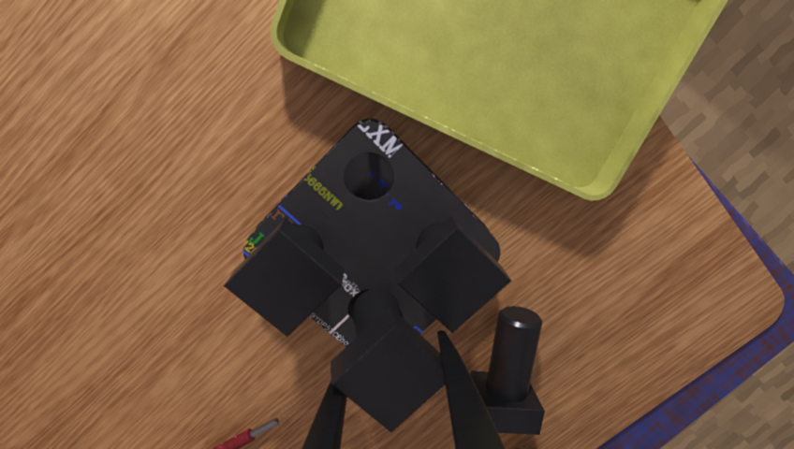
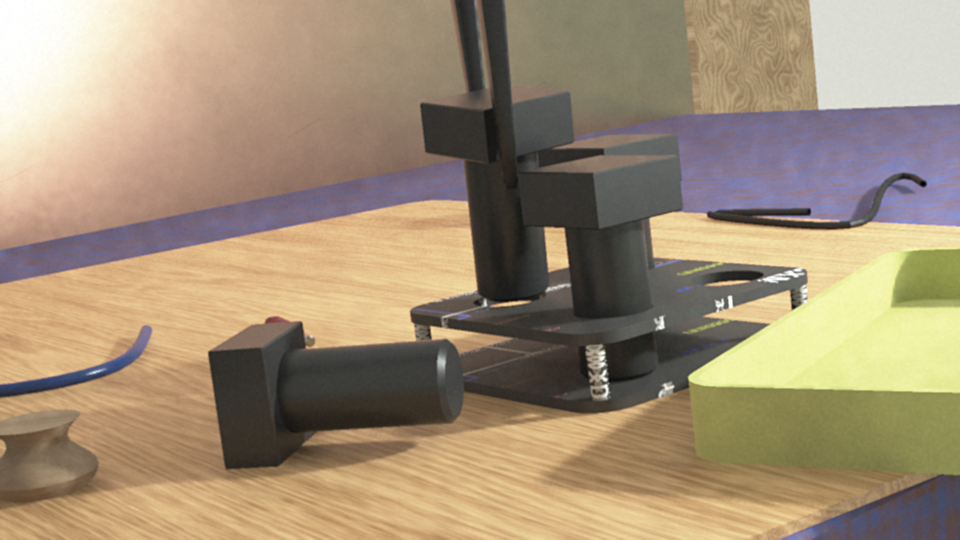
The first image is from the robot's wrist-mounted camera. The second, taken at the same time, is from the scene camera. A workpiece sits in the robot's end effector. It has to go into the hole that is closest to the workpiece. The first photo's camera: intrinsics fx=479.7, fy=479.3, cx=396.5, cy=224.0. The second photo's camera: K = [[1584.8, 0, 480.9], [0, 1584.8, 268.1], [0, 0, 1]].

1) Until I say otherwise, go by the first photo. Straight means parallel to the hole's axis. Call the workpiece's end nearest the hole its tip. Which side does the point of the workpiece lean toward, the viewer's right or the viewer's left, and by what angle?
The viewer's left, 6°
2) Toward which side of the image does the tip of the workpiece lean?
Left
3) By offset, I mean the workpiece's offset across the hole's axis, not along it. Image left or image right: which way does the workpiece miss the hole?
Image right
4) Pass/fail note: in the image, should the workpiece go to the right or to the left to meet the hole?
To the left
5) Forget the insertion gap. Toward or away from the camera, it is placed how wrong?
Too much toward the camera
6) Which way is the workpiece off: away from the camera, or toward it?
toward
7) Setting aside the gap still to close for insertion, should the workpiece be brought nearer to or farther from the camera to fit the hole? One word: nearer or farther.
farther
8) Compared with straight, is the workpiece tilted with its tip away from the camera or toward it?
It's tilted with its tip away from the camera.
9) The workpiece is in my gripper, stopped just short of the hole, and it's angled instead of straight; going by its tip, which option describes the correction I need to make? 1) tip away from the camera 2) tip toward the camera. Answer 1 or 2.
2
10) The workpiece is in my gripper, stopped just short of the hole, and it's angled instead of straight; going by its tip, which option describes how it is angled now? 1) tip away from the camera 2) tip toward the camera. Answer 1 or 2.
1
